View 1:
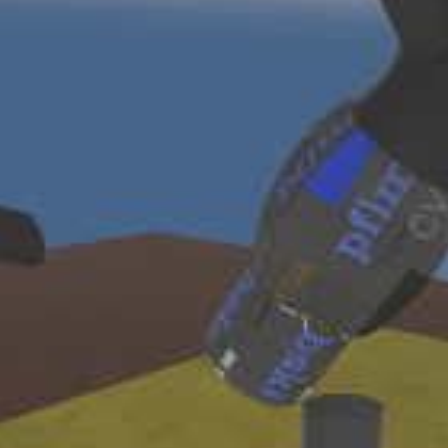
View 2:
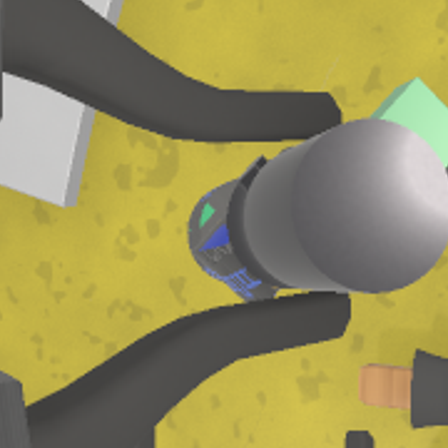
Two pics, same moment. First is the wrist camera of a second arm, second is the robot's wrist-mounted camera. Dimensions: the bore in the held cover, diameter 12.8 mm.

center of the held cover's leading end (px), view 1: x=256, y=365
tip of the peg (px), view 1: x=343, y=406
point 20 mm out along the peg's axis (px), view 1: x=348, y=276
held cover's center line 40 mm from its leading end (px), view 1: x=406, y=151
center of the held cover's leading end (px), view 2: x=235, y=234
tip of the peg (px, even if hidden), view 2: x=306, y=202
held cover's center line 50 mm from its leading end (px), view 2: x=307, y=219
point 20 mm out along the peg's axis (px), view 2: x=269, y=206
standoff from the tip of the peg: 5.1 mm
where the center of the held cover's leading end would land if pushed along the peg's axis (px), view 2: x=245, y=232
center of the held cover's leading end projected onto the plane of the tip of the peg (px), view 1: x=256, y=396
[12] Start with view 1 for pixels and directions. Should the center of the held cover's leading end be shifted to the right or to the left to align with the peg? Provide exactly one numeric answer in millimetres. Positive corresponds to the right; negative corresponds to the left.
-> 13.3
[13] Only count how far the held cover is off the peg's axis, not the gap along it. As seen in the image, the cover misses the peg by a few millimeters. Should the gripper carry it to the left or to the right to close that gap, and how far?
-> To the right, 13.3 mm
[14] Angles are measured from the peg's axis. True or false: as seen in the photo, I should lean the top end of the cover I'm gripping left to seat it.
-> True
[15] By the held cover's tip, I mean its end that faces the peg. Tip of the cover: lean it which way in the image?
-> Right
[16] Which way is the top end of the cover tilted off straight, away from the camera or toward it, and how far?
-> Toward the camera, 18 degrees
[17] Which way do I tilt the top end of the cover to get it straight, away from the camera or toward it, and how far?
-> Away from the camera, 18 degrees
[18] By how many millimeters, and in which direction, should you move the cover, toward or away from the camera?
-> 3.5 mm toward the camera
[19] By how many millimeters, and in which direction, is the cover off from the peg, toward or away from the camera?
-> 3.5 mm away from the camera
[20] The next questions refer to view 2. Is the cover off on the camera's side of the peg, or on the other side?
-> the other side
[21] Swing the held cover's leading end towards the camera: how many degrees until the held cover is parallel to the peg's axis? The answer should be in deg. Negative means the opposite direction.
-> 34
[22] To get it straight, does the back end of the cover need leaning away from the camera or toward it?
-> Away from the camera
